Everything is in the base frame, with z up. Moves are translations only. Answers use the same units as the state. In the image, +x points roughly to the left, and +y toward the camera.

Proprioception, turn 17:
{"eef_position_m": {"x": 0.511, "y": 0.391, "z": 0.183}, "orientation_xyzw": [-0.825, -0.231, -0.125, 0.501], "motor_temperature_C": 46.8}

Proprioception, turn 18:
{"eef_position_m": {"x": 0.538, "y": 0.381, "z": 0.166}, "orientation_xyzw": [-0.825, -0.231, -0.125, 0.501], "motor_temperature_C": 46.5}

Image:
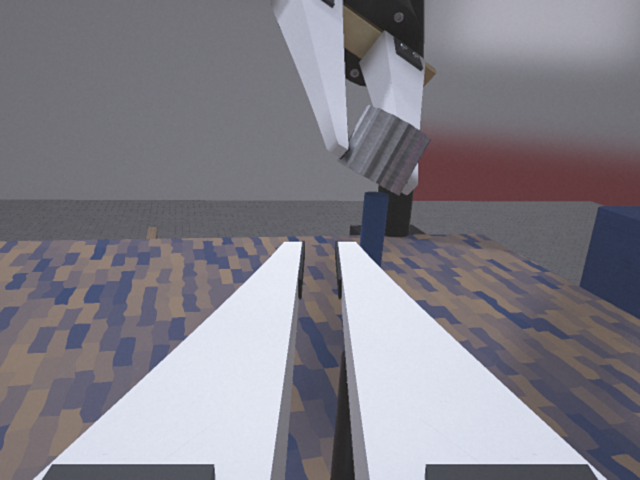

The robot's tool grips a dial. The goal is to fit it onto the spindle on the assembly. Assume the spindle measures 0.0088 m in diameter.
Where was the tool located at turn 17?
{"x": 0.511, "y": 0.391, "z": 0.183}
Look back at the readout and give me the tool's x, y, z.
{"x": 0.538, "y": 0.381, "z": 0.166}
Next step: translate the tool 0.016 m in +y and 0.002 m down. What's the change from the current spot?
{"x": 0.000, "y": 0.016, "z": -0.002}
